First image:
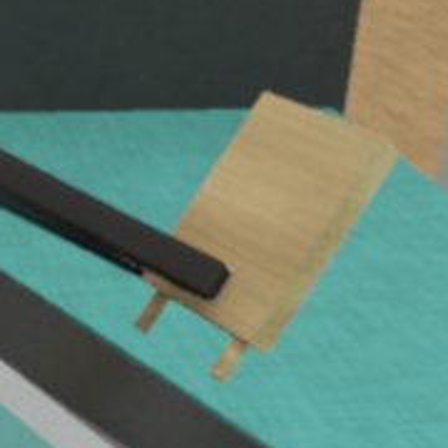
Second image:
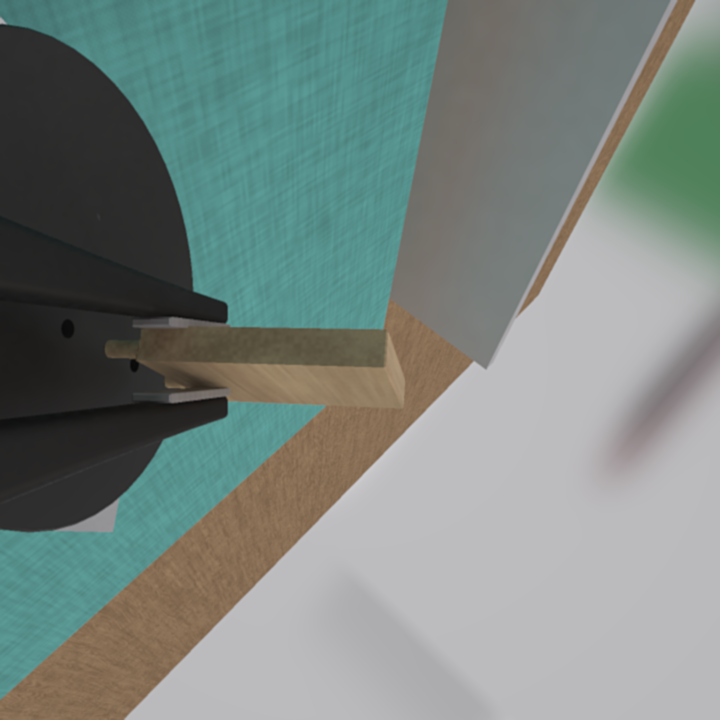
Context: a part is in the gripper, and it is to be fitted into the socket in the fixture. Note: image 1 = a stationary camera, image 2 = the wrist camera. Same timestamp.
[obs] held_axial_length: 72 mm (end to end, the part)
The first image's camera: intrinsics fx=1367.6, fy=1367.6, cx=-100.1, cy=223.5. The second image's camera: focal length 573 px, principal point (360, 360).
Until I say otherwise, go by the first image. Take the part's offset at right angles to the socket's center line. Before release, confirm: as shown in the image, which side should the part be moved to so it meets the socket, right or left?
Left
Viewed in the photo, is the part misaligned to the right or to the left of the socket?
Right
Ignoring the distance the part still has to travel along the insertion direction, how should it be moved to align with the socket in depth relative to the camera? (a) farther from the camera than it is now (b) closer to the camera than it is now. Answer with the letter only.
a
